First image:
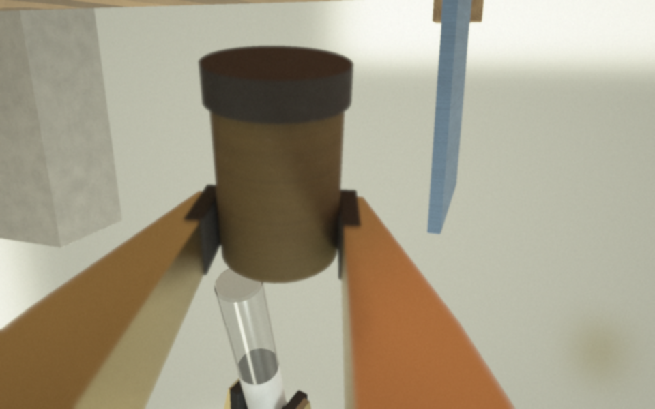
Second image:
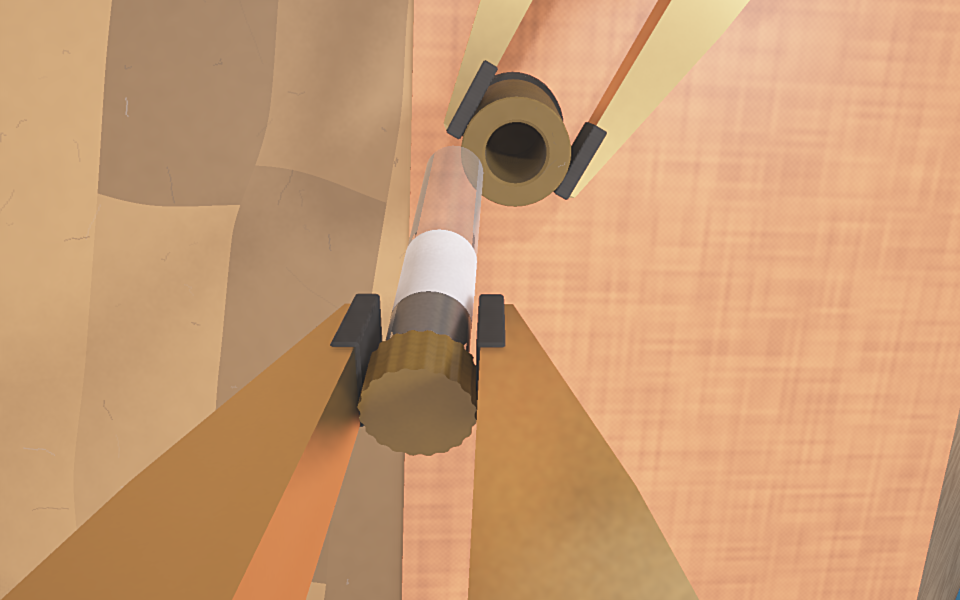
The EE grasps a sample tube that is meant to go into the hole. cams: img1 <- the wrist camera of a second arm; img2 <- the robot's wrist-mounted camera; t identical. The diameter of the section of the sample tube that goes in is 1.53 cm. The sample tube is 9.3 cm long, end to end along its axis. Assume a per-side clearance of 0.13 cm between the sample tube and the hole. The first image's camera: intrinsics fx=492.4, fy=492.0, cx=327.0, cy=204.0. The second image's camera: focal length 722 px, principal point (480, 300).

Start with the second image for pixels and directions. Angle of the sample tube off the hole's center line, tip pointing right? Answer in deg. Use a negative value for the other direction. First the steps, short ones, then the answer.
Tip at (454, 171)
50 mm back along its center line: (439, 271)
If it were straight, that would be at (442, 229)
The difference has a component of 4.0 px left
At about 4.86 px/mm, that's 4.0 / 4.86 = 0.8 mm
Its rear end leans asin(0.8 / 50) = 1° that way, so its tip points right
Answer: 1
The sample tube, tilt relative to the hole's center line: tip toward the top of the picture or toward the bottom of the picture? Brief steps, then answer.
Tip at (454, 171)
50 mm back along its center line: (439, 271)
If it were straight, that would be at (442, 229)
The difference has a component of 43.8 px toward the bottom of the picture
At about 4.6 px/mm, that's 43.8 / 4.6 = 9.5 mm
Its rear end leans asin(9.5 / 50) = 11° that way, so its tip points toward the top of the picture
Answer: Up
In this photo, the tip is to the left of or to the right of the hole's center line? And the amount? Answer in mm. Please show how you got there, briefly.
Tip at (454, 171), hole at (515, 153)
Gap along the axis ≈ 18.8 mm
Pushed straight in, it lands at (458, 156)
Its miss has a component of 57.8 px left
Scale that way ≈ 3.46 px/mm
Offset = 57.8 / 3.46 = 16.7 mm
Answer: 16.7 mm left
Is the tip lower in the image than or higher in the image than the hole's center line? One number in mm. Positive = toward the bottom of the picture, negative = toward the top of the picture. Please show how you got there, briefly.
Tip at (454, 171), hole at (515, 153)
Gap along the axis ≈ 18.8 mm
Pushed straight in, it lands at (458, 156)
Its miss has a component of 2.7 px toward the bottom of the picture
Scale that way ≈ 3.45 px/mm
Offset = 2.7 / 3.45 = 0.8 mm
Answer: 0.8
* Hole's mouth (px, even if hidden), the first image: (280, 248)
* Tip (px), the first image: (238, 281)
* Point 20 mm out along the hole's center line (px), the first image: (280, 304)
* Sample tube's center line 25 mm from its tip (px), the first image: (249, 331)
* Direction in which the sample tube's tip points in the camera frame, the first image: [-0.05, -0.78, -0.62]
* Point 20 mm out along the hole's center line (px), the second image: (517, 169)
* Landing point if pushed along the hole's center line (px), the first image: (234, 230)
